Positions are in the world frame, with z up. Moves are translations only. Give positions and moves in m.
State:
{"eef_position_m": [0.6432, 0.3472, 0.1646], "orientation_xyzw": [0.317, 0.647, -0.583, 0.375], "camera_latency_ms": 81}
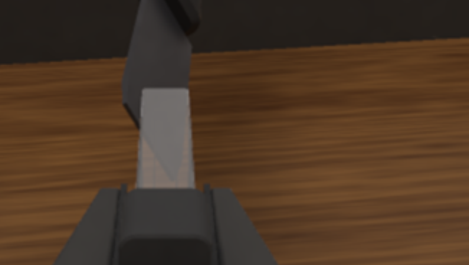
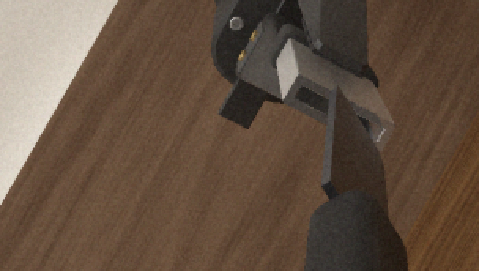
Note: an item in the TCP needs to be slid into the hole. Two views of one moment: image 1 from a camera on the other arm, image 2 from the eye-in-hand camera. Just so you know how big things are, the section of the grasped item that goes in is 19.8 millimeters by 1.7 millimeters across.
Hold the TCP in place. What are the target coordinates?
[0.6432, 0.3472, 0.1646]
